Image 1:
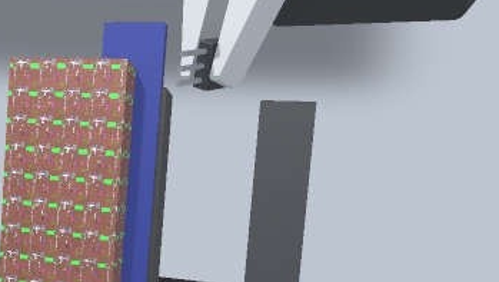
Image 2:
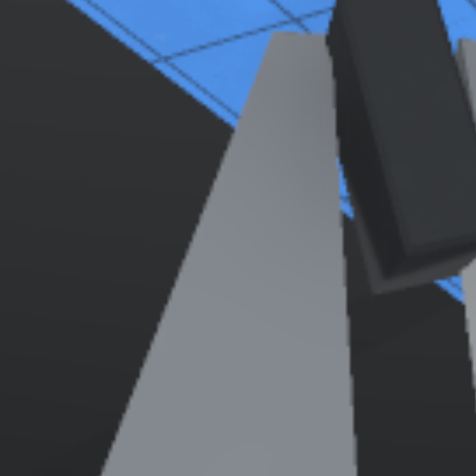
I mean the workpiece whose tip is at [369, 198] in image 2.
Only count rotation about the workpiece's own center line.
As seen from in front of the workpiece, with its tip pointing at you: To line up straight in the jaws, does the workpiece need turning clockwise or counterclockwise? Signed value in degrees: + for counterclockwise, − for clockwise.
14

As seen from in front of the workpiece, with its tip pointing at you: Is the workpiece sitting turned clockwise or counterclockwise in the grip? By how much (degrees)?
14° clockwise

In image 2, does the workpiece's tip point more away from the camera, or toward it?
Away

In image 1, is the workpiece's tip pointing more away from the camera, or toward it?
Toward
